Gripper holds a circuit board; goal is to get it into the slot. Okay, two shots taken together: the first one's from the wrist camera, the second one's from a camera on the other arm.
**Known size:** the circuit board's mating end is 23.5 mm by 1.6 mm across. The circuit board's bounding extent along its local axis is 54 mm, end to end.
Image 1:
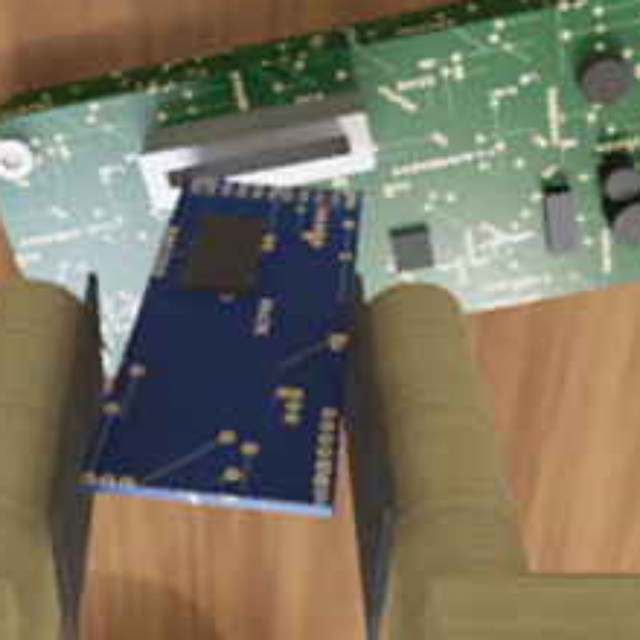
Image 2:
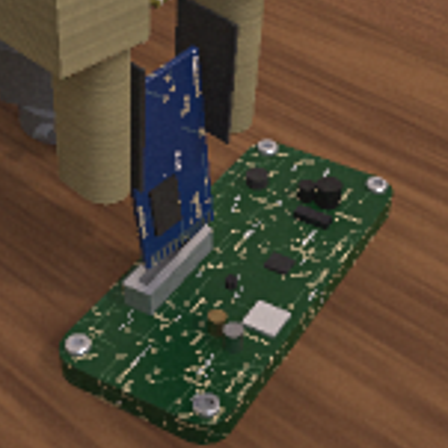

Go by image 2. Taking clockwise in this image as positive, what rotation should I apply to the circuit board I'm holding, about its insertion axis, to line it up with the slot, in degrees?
-13.8°
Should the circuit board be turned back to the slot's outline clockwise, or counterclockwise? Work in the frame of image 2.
counterclockwise
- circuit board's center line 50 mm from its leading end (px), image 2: (158, 87)
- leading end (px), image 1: (273, 188)
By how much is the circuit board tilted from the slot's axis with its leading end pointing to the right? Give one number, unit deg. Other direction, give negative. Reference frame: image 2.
4.7
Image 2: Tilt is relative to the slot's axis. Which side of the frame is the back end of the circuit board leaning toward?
Left
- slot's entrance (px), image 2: (169, 255)
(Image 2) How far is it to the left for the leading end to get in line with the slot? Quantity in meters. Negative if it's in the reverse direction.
0.0026
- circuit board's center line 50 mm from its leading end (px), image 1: (212, 465)
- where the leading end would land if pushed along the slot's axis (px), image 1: (272, 174)
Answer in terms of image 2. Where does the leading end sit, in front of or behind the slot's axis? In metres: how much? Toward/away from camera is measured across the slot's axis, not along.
behind, 0.0002 m
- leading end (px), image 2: (179, 243)
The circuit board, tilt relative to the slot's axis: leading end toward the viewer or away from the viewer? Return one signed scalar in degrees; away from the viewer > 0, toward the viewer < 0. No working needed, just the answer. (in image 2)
6.1
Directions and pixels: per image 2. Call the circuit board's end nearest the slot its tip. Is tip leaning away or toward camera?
away
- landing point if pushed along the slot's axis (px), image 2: (179, 254)
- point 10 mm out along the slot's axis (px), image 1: (258, 202)
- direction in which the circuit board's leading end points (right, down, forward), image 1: [0.11, -0.56, 0.82]
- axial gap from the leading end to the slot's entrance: 0.0036 m
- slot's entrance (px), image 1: (257, 162)
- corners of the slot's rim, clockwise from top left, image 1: (162, 170), (348, 134), (352, 154), (169, 190)
